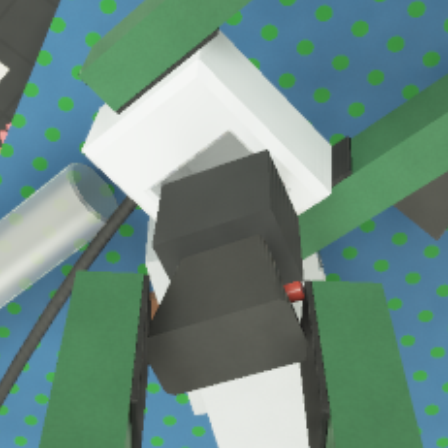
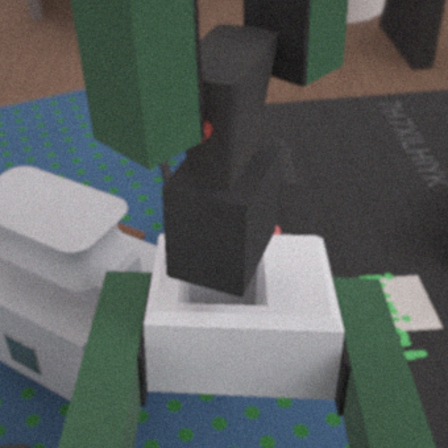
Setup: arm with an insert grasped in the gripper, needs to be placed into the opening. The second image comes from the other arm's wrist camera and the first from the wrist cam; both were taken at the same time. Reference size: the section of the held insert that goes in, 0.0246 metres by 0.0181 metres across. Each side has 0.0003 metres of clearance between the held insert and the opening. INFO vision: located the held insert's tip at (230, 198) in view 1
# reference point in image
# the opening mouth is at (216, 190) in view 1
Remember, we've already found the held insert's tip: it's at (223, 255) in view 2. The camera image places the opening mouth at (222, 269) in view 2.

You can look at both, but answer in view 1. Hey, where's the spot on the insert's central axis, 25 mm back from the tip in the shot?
(227, 264)
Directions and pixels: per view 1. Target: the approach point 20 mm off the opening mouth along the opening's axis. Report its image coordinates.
(206, 243)
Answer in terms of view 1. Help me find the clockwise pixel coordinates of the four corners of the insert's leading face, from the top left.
(165, 183), (266, 149), (294, 213), (196, 245)
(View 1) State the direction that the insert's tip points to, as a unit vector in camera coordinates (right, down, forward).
[0.13, -0.45, 0.88]
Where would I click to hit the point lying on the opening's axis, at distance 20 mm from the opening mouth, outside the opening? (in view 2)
(224, 199)
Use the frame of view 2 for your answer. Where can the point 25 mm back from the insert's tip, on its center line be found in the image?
(224, 165)
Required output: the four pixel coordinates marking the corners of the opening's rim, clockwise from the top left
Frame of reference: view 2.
(188, 240), (258, 242), (263, 303), (182, 300)
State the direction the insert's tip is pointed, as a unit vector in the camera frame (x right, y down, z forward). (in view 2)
[0.05, 0.82, 0.57]
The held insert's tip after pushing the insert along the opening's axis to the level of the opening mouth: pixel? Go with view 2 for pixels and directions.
(222, 282)
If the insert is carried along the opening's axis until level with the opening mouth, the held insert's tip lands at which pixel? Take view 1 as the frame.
(233, 179)
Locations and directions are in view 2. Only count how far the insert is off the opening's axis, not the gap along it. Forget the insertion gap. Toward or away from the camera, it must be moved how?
Away from the camera
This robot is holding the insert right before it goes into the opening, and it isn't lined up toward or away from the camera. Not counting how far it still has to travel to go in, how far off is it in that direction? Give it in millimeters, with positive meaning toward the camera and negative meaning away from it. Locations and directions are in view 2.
+5.2 mm
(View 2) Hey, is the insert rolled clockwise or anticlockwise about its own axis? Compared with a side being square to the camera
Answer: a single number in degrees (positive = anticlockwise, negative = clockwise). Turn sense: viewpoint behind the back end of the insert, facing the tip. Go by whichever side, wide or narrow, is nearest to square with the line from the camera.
-19.4
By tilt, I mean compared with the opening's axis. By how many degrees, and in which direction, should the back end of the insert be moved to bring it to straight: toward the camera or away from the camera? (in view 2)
5.7°, away from the camera
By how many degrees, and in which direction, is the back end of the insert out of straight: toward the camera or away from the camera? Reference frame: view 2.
5.7°, toward the camera
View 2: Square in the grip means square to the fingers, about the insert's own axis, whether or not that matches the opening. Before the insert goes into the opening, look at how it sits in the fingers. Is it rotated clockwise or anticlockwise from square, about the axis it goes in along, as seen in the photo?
It's rotated anticlockwise from square.
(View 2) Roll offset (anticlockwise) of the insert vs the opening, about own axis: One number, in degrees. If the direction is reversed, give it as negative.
-19.6
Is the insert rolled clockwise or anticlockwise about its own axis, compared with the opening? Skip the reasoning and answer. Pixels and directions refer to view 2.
Clockwise
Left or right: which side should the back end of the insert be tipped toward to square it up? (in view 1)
Left
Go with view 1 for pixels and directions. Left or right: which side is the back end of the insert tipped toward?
Right
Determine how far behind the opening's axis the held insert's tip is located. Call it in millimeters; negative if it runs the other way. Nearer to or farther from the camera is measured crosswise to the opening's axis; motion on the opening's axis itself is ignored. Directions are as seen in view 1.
-4.0
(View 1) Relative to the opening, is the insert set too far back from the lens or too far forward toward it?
Too far forward toward the lens, 4.0 mm.
